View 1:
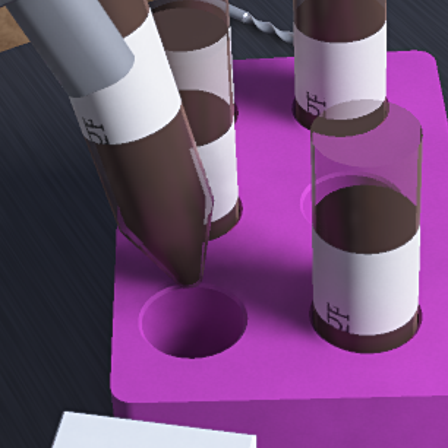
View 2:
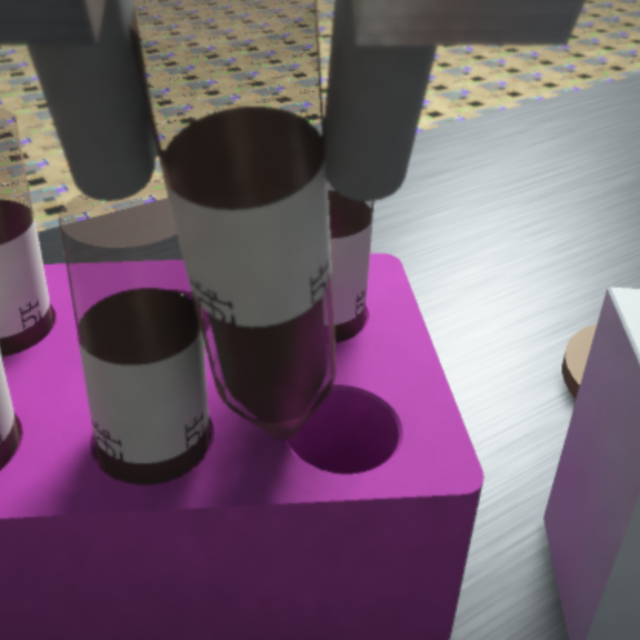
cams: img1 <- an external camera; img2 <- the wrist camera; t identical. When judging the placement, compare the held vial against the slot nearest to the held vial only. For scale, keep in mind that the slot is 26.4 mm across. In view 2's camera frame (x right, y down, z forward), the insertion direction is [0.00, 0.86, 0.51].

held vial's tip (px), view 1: [190, 281]
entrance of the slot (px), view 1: [192, 319]
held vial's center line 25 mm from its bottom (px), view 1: [163, 205]
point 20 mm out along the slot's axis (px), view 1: [188, 262]
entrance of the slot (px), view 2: [341, 426]
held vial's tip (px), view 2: [283, 427]
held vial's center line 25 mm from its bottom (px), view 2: [273, 363]
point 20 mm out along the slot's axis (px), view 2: [346, 360]
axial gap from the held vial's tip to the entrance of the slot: 0.9 mm
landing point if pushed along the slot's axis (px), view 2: [283, 430]
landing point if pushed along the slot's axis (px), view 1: [190, 283]
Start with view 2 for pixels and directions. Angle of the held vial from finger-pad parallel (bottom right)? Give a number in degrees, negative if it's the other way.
5
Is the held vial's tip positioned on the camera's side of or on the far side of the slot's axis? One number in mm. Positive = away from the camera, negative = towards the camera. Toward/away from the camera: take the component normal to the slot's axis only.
-2.4
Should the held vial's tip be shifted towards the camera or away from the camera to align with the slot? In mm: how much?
2.4 mm away
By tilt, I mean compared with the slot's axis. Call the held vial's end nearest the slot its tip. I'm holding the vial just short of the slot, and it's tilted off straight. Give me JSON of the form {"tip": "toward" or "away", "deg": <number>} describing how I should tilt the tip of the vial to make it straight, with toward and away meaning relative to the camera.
{"tip": "toward", "deg": 14}
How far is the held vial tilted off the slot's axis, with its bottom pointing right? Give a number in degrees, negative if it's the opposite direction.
4
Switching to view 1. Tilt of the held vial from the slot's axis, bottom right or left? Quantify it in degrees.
13° right
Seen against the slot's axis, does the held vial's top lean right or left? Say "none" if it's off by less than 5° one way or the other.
left
